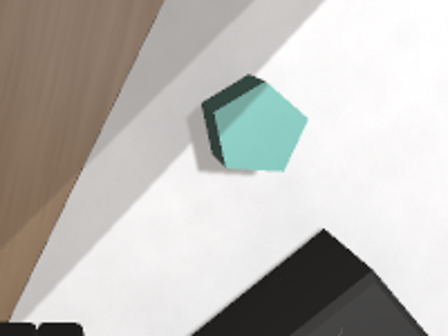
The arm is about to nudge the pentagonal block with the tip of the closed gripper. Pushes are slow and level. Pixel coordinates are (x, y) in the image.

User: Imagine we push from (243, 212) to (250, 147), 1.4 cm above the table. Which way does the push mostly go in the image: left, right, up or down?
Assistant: up

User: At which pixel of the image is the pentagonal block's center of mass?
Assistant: (251, 125)

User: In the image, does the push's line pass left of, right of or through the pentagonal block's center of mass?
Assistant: Through it

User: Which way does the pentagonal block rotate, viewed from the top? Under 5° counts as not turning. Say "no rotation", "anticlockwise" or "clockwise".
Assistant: no rotation
